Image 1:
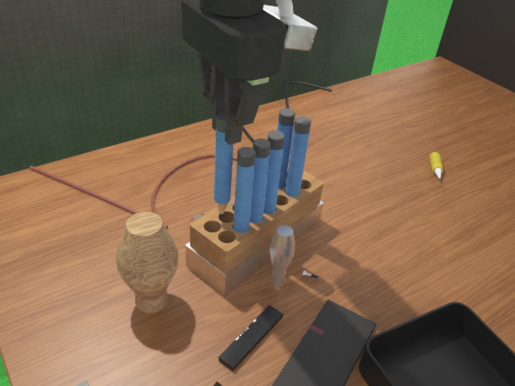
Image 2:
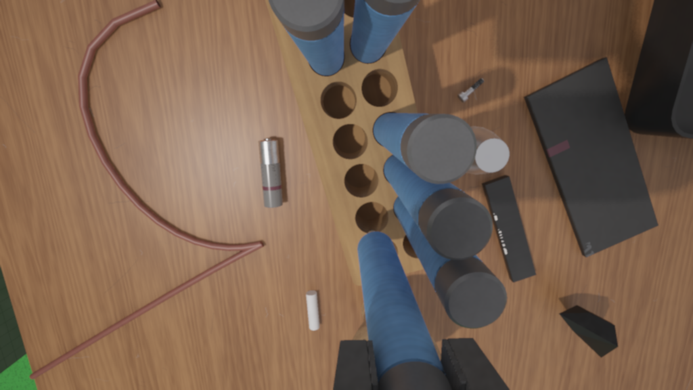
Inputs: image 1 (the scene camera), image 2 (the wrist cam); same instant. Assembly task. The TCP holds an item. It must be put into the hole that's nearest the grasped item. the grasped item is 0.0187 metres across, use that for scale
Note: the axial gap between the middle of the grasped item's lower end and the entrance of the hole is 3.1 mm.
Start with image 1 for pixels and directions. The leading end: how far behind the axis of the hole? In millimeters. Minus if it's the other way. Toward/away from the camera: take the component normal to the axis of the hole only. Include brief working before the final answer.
Image 1: leading end at x=221, y=216, hole at x=226, y=217
Image 2: leading end at x=371, y=231, hole at x=371, y=218
Let g be the gap along the axis, d the offset away from image 1's camera, and s the offset to the right in image 1
s ≈ -6.5 mm
In image 1 it looks 0.2 mm out along the axis: 0.74 g + 0.67 d = 0.2
In image 2 it looks 7.4 mm out along the axis: 0.31 g - 0.68 d - 0.66 s = 7.4
Solving: g = 3.1 mm, d = -3.2 mm
Answer: -3.2
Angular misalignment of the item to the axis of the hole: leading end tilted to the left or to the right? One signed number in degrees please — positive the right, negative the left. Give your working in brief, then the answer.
Leading end at x=221, y=216
50 mm back along its center line: x=222, y=182
If it were straight, that would be at x=222, y=182
The difference has a component of 0.3 px to the right
At about 0.92 px/mm, that's 0.3 / 0.92 = 0.3 mm
Its tail end leans asin(0.3 / 50) = 0° that way
Answer: 0
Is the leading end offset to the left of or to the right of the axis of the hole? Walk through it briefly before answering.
Leading end at x=221, y=216, hole at x=226, y=217
Gap along the axis ≈ 3.1 mm
Pushed straight in, it lands at x=221, y=218
Its miss has a component of 5.6 px to the left
Scale that way ≈ 0.86 px/mm
Offset = 5.6 / 0.86 = 6.5 mm
Answer: left
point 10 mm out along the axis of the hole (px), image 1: x=227, y=210
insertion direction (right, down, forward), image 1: [-0.07, 0.77, 0.63]
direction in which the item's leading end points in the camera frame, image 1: [-0.08, 0.77, 0.63]
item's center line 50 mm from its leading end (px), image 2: x=380, y=268
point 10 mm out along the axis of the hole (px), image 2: x=373, y=223
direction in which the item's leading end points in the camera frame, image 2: [-0.02, -0.23, 0.97]
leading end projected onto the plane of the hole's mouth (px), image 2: x=370, y=229
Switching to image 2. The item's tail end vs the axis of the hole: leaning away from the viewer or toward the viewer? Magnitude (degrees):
0°
